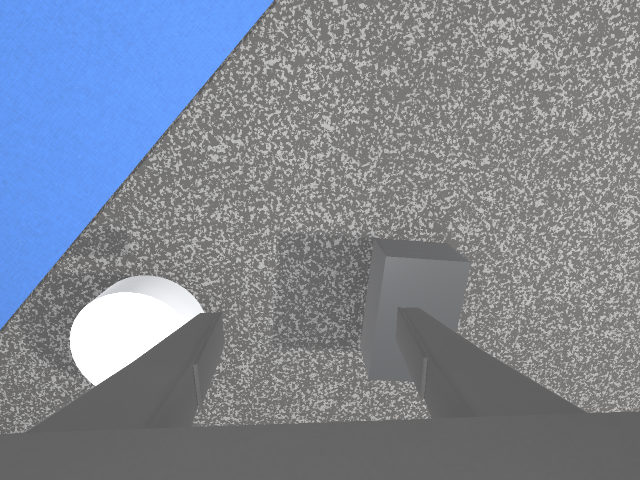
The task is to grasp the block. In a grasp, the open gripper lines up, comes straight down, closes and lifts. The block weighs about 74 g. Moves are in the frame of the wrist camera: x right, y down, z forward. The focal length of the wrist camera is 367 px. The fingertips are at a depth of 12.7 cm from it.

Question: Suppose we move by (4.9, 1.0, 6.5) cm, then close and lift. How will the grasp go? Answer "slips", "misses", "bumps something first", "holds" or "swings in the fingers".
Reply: holds

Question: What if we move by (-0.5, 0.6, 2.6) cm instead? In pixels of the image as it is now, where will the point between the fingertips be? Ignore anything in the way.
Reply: (301, 325)

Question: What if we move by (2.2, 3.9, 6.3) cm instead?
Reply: (356, 372)
